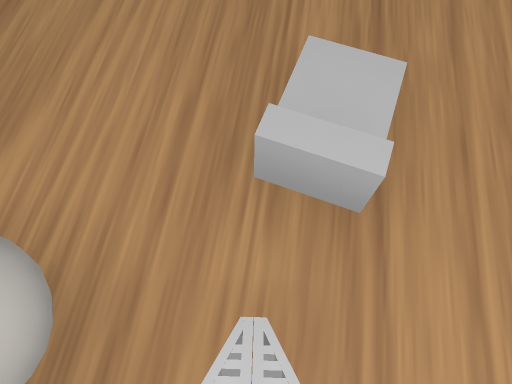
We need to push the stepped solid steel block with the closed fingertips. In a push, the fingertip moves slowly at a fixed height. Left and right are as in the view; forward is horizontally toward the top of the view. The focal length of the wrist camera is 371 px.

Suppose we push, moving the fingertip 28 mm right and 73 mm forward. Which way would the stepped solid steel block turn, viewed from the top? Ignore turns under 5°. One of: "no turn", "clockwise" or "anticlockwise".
no turn
